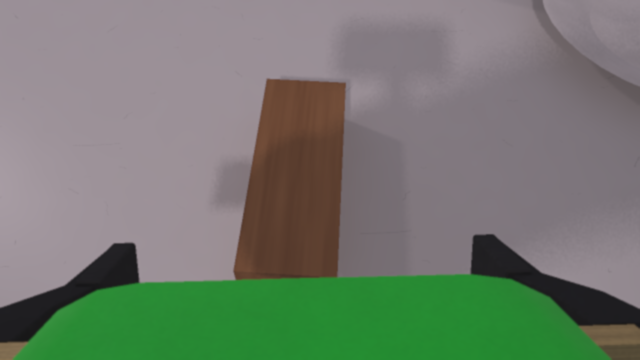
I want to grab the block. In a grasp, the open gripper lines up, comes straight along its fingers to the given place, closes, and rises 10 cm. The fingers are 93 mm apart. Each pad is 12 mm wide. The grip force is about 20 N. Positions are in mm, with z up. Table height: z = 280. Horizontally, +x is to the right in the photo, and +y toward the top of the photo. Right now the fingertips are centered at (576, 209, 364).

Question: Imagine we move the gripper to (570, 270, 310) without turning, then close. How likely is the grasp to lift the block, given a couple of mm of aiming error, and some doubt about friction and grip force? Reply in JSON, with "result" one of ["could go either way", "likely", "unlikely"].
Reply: {"result": "could go either way"}
